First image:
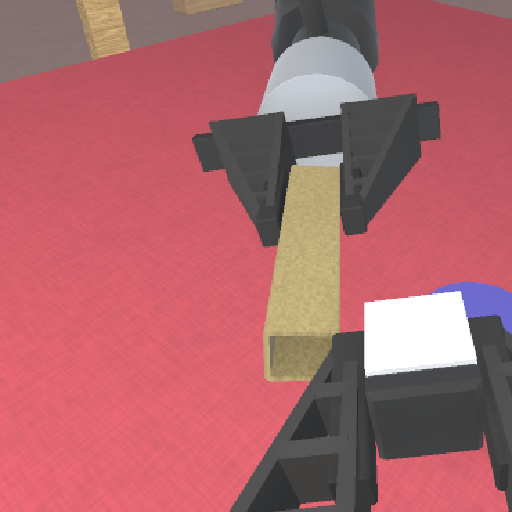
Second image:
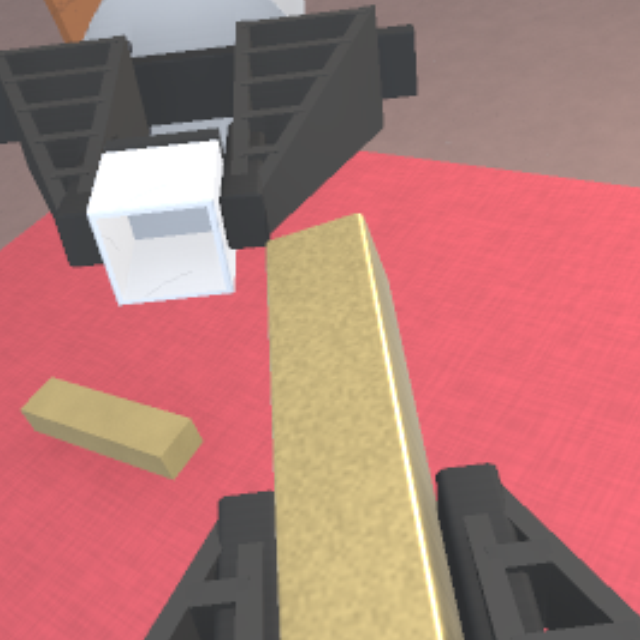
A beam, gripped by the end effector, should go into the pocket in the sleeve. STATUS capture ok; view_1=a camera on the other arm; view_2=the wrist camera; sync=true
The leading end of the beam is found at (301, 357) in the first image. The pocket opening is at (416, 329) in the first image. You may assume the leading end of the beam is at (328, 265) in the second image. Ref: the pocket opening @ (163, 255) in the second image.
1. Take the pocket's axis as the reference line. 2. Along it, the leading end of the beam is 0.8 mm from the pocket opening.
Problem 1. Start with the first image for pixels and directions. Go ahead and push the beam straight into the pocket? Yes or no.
No. Twist the beam 13 degrees clockwise, as seen from its tail end. Shift the beam 30.5 mm to the right and 11.2 mm toward the viewer. Then push it straight in.
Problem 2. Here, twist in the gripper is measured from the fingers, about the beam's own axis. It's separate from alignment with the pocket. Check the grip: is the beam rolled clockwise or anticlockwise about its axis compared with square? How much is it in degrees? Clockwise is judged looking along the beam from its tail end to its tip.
13 degrees anticlockwise
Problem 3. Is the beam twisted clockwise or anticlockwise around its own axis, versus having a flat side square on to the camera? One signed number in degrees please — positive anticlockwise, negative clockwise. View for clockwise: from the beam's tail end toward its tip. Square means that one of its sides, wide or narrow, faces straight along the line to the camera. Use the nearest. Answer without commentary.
-2
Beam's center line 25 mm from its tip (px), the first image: (306, 290)
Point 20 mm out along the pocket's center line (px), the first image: (409, 277)
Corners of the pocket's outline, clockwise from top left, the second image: (95, 219), (206, 206), (226, 289), (123, 301)
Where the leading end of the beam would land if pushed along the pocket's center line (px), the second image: (328, 262)
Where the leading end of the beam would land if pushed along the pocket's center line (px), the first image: (301, 359)
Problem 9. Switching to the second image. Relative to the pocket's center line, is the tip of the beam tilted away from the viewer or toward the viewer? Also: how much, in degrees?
2 degrees away
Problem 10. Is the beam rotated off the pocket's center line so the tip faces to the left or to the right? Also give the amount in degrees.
1 degree left
